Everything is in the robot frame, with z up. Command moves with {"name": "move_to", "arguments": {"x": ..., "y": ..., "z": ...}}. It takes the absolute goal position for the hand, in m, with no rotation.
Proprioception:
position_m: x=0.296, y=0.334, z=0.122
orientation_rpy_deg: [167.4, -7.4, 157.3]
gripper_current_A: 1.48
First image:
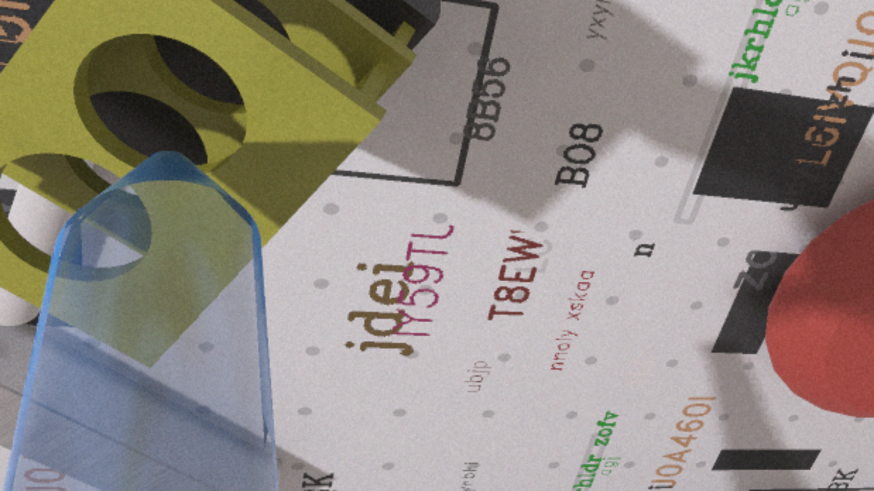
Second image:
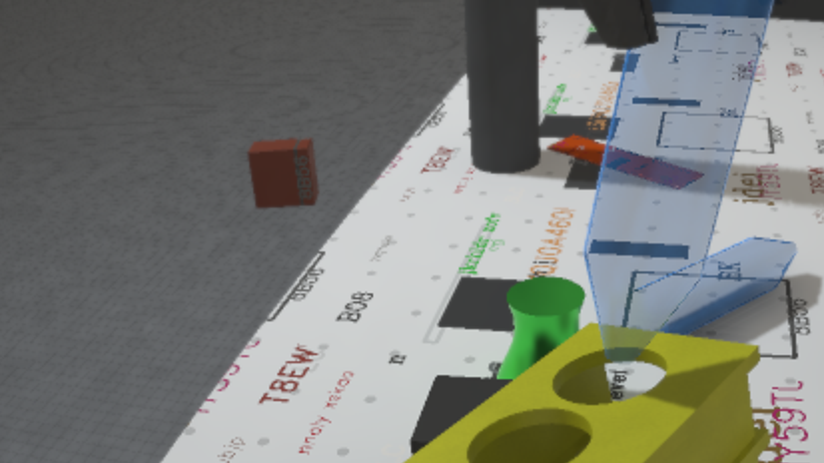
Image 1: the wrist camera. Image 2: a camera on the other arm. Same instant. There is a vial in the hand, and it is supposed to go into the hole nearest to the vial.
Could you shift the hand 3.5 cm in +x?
{"name": "move_to", "arguments": {"x": 0.331, "y": 0.334, "z": 0.122}}
